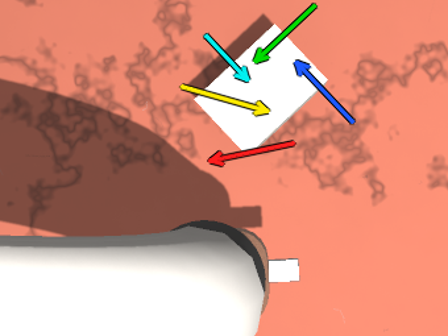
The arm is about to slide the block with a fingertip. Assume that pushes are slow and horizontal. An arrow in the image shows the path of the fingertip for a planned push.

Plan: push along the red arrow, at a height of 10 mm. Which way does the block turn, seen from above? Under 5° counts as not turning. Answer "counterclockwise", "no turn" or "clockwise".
clockwise

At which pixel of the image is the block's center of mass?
(262, 91)

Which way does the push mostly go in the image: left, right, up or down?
left

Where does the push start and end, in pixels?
From (293, 143) to (210, 160)
